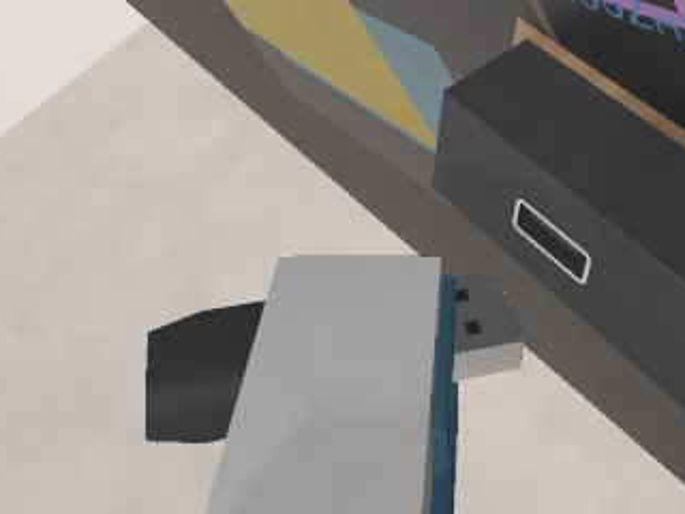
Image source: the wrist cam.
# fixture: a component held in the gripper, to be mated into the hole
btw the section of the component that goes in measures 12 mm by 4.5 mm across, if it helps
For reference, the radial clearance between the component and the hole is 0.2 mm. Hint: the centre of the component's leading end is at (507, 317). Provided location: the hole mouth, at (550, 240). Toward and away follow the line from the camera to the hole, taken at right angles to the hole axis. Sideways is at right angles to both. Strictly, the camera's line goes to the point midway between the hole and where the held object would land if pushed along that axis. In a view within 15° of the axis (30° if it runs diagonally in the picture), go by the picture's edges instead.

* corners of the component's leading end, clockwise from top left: (495, 269), (525, 341), (521, 369), (492, 296)
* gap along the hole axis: 14 mm
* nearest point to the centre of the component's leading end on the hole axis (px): (483, 299)
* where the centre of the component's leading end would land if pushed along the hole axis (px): (574, 255)
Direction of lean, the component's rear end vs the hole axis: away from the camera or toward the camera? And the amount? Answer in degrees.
10.8 degrees away
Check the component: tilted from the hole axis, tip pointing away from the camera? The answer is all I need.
no
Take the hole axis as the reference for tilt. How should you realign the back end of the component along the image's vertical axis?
Tilt it down
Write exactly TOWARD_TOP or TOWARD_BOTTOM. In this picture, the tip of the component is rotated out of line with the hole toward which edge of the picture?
TOWARD_BOTTOM
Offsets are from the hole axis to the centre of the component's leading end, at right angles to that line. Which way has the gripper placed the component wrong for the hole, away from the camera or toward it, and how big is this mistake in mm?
Toward the camera, 2 mm.
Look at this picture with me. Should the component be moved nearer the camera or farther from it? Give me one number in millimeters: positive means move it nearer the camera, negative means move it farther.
-2 mm
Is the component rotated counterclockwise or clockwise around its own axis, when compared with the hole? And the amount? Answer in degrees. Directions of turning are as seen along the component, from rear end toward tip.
9.6 degrees counterclockwise
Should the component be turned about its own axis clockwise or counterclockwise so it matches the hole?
clockwise
